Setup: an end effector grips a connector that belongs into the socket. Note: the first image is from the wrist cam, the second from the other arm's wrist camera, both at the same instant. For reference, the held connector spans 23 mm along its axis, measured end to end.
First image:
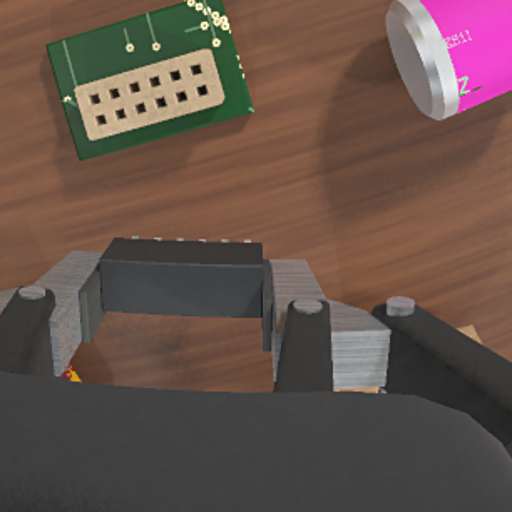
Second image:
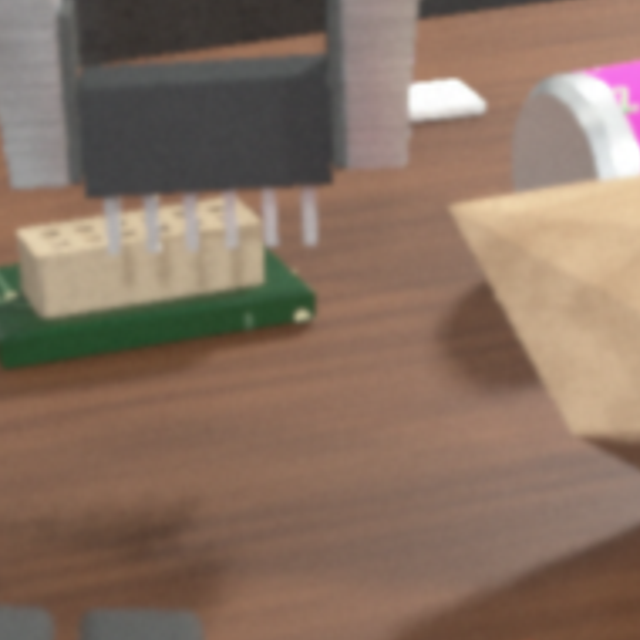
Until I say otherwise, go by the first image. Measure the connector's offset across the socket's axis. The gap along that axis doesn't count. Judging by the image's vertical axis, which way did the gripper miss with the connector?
Down
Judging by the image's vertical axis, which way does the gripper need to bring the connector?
Up
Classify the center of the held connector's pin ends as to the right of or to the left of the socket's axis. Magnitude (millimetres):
Right, 10.8 mm
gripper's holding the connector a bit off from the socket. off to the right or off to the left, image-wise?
to the right
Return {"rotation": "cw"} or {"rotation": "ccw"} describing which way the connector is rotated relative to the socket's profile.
{"rotation": "cw"}
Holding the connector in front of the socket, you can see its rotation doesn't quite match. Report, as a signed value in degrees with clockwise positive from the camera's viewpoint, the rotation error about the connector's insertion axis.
+17 degrees
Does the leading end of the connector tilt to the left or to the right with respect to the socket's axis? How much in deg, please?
0 degrees
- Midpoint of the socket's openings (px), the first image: (147, 95)
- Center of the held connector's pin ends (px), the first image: (191, 252)
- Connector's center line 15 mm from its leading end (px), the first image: (184, 275)
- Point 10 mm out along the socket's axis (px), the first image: (139, 98)
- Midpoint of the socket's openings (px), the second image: (138, 226)
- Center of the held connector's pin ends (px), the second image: (212, 241)
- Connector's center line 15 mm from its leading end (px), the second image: (205, 130)
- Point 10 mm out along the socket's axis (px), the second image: (133, 160)
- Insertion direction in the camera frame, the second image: [0.08, 0.94, 0.34]
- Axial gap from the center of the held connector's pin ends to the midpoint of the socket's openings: 8.8 mm
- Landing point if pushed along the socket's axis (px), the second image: (216, 304)
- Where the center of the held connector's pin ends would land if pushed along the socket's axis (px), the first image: (194, 240)
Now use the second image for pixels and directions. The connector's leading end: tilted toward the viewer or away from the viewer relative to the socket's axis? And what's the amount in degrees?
0 degrees
